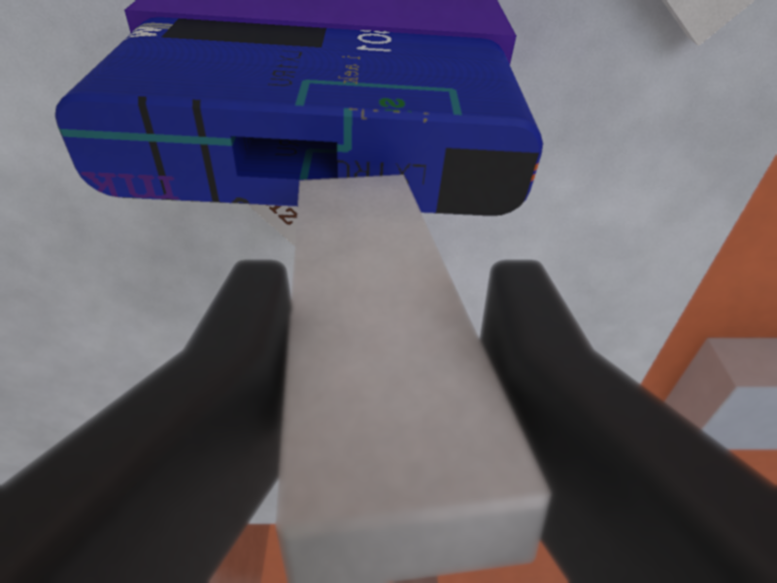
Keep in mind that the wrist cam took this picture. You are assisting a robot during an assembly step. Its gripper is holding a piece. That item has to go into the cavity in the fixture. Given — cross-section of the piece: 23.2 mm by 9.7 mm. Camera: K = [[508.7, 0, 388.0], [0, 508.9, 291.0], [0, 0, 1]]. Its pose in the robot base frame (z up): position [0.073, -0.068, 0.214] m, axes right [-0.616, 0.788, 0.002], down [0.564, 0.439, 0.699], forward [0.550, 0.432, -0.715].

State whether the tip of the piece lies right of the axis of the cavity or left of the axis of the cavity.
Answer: Right
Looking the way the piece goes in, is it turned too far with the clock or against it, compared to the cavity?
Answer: Against it
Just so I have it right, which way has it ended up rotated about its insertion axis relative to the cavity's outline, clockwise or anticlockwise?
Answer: Anticlockwise
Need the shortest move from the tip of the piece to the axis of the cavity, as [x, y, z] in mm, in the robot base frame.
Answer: [5.1, -15.8, 0.0]
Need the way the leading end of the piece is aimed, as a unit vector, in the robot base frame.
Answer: [0.25, 0.04, -0.97]
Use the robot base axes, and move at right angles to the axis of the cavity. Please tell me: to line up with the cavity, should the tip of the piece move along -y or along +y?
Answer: -y
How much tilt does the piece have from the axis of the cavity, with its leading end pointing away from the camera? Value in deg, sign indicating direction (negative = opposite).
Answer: 14
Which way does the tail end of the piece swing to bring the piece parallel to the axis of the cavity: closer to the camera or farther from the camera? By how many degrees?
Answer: Farther, 14°
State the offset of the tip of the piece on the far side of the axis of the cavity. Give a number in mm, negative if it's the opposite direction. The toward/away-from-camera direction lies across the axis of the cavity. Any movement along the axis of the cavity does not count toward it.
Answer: 1.8
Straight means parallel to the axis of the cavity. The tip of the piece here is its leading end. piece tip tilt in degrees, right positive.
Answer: -4
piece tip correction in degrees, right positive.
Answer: 4
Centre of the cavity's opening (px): (285, 159)
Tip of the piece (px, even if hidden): (353, 197)
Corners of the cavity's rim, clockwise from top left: (230, 135), (337, 141), (337, 181), (237, 176)
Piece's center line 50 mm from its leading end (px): (375, 320)
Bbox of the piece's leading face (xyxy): [303, 177, 399, 216]
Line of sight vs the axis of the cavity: 32°
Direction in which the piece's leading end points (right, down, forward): [-0.12, -0.52, 0.85]
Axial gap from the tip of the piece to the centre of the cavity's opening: 6.9 mm
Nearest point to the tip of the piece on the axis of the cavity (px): (281, 175)
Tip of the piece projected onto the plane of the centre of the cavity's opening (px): (354, 180)
